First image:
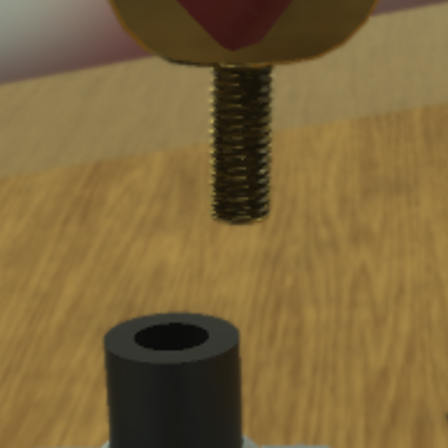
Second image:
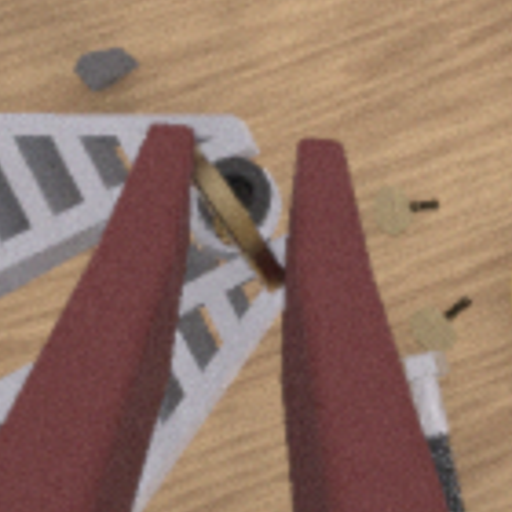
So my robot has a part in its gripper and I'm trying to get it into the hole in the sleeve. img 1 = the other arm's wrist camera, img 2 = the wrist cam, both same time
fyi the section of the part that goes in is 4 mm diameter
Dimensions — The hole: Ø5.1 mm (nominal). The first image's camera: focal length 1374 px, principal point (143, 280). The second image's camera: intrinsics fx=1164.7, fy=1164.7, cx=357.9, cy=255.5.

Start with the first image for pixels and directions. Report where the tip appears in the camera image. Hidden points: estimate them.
(239, 216)
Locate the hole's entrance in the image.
(171, 336)
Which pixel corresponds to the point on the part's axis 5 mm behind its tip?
(240, 139)
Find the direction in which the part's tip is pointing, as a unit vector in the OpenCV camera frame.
[0.01, 0.93, 0.36]
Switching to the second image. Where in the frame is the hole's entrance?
(233, 193)
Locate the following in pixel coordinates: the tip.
(232, 229)
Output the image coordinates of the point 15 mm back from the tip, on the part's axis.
(231, 219)
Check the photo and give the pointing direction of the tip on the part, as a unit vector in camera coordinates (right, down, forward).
[-0.11, 0.04, 0.99]
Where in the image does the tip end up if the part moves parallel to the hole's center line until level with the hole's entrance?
(231, 238)
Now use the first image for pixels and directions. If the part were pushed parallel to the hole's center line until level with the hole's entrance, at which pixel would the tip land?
(243, 349)
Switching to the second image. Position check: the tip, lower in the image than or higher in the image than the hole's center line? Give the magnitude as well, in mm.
5.4 mm lower
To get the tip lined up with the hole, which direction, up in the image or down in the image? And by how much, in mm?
5.4 mm up
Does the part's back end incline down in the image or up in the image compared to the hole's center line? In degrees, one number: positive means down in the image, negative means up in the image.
3.0
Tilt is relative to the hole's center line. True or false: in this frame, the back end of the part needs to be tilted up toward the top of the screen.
True
